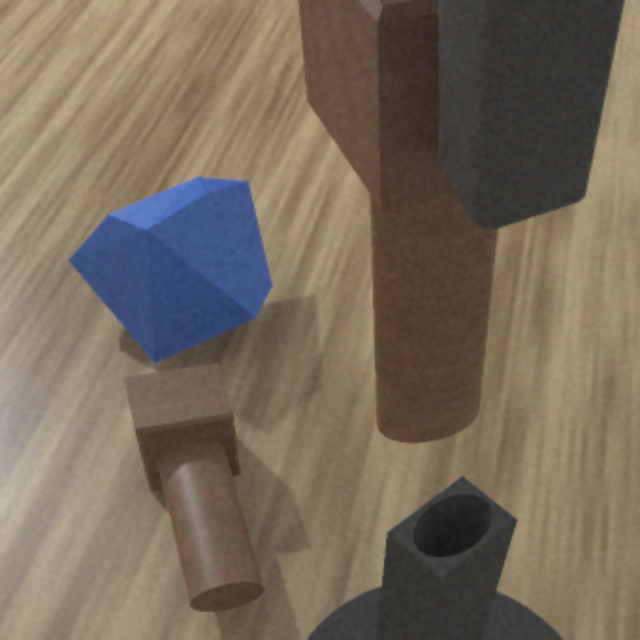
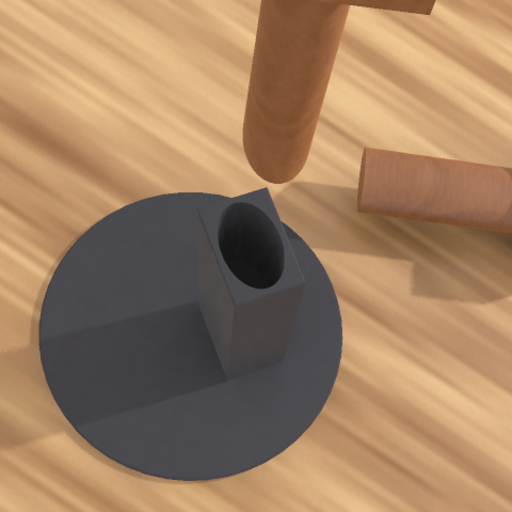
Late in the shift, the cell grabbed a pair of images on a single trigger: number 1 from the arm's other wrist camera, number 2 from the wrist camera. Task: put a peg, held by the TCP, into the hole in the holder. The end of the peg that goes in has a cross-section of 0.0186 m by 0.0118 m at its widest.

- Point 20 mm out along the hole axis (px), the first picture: (466, 458)
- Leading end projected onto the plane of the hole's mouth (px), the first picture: (413, 524)
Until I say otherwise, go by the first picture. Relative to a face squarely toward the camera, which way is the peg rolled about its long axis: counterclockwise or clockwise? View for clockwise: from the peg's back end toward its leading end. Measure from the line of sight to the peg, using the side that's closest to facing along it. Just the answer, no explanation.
Counterclockwise
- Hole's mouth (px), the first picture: (453, 524)
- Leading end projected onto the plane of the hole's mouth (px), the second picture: (265, 211)
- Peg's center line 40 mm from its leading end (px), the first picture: (436, 201)
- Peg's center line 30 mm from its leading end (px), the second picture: (301, 19)
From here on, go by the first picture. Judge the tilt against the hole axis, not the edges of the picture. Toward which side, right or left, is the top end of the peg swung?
left
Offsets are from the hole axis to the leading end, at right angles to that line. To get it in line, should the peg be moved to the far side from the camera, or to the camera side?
To the far side from the camera, 1.6 mm.
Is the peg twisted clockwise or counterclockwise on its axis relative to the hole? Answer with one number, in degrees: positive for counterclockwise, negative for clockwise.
-23
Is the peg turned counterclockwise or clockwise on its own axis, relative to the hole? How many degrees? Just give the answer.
Clockwise, 23 degrees
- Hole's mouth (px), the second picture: (251, 245)
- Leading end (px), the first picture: (428, 415)
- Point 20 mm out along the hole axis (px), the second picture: (256, 202)
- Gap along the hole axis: 30.9 mm
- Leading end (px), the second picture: (276, 135)
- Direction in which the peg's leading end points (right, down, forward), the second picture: [-0.18, 0.30, 0.94]
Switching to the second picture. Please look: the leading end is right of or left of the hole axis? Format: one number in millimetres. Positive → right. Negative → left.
+2.0
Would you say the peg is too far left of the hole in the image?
No
